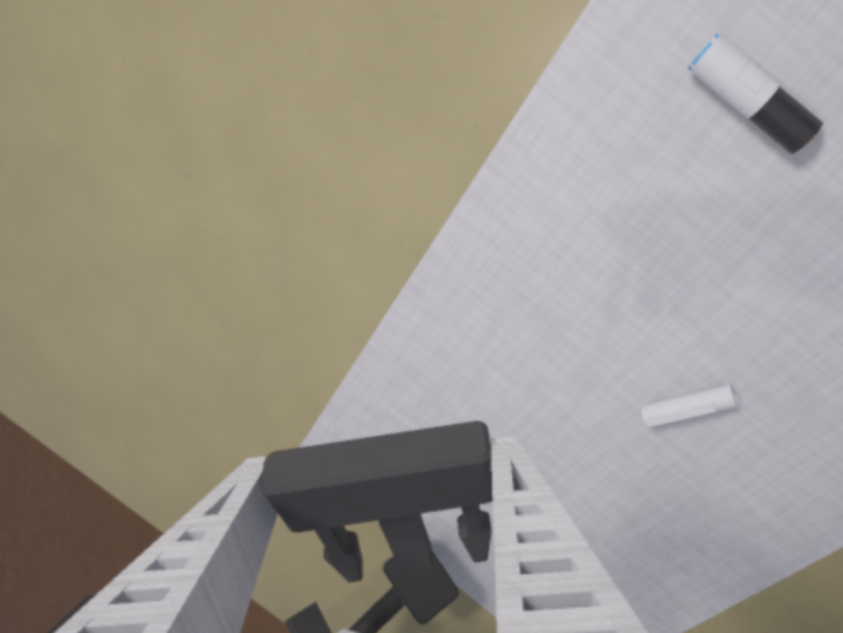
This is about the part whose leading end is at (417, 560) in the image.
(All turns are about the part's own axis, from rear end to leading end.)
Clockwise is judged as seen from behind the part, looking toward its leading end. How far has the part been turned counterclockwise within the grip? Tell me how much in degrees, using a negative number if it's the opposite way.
5
